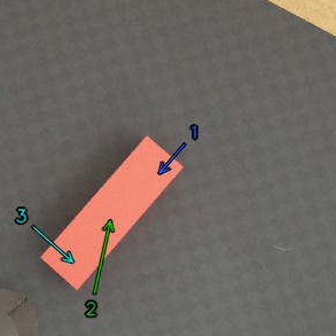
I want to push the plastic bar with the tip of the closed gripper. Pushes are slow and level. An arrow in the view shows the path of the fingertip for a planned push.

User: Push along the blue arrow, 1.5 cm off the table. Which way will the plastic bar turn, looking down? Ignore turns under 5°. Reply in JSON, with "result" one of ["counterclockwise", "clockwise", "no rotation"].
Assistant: {"result": "no rotation"}
